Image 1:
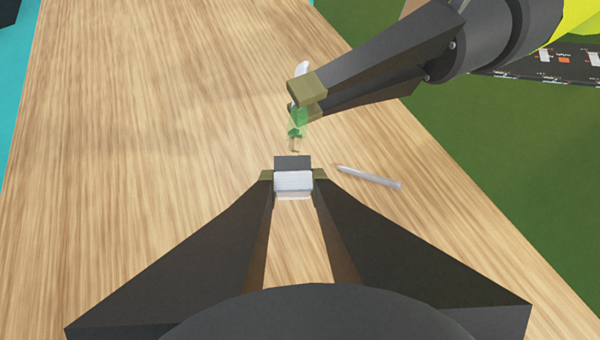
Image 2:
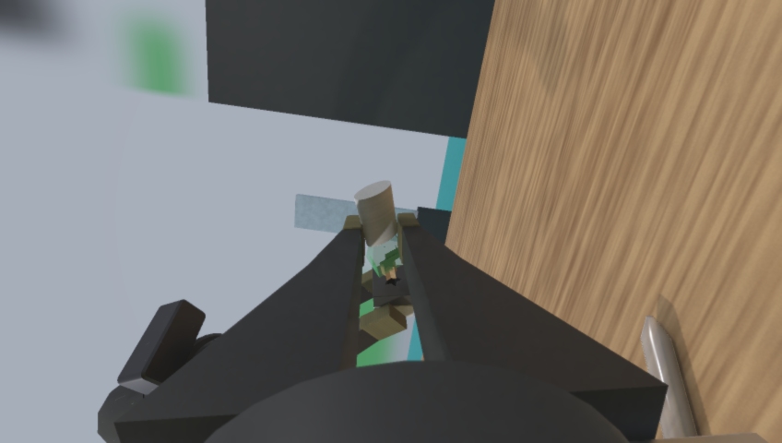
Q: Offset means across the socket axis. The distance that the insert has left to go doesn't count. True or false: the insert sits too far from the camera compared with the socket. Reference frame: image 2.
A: False
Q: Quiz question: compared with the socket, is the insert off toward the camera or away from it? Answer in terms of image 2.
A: Toward it
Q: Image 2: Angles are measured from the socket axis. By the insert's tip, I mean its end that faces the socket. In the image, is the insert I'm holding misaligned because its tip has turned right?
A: Yes
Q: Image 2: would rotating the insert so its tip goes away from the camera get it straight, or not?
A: no
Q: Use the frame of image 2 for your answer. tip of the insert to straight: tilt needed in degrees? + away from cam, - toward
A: -7.2°
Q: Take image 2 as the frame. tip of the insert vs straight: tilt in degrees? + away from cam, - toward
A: +7.2°
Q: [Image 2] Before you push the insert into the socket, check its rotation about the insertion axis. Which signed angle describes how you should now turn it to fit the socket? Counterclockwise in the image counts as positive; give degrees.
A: -26.3°
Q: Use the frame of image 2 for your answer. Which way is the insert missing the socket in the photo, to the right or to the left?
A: It's missing it to the left.
